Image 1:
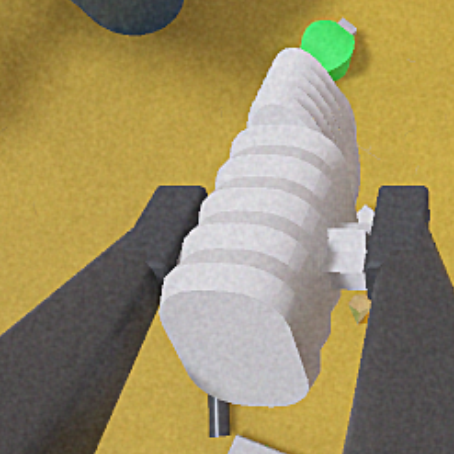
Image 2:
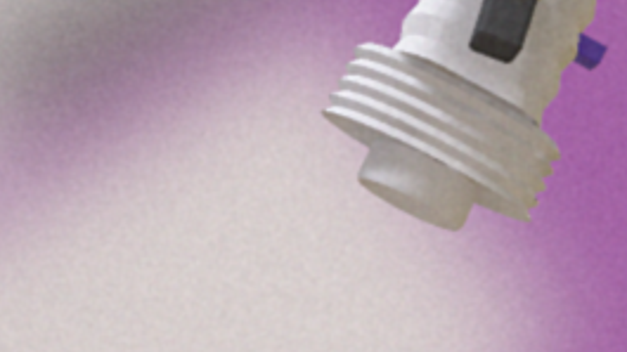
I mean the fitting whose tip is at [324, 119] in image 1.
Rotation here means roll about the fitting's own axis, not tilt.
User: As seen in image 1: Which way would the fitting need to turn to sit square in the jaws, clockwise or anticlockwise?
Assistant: Clockwise
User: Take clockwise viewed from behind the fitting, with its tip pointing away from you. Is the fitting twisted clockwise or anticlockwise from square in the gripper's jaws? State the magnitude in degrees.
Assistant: 3° anticlockwise
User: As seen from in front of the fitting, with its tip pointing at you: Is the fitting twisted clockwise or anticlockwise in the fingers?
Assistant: Clockwise
